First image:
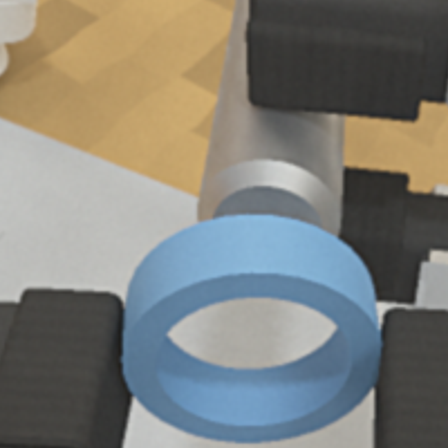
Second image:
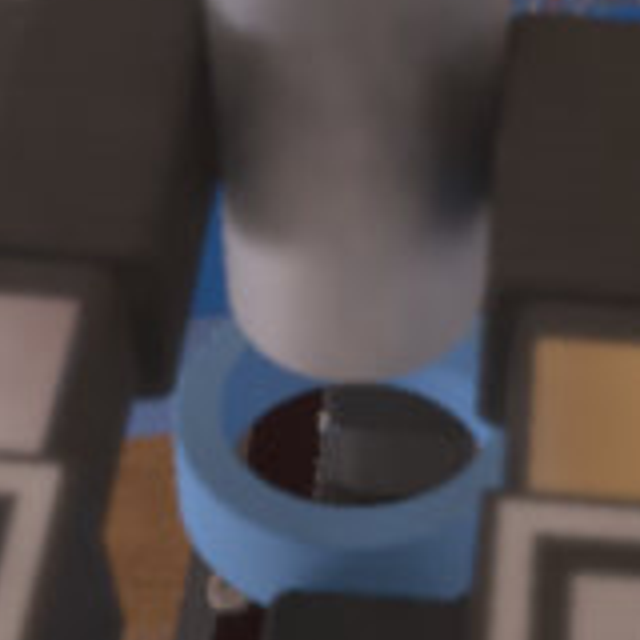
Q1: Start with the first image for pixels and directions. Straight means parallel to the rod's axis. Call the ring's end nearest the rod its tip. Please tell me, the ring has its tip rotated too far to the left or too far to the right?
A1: Too far to the left.
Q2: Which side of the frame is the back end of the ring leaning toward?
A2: Right
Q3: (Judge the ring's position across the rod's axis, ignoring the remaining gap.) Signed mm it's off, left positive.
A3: 1 mm
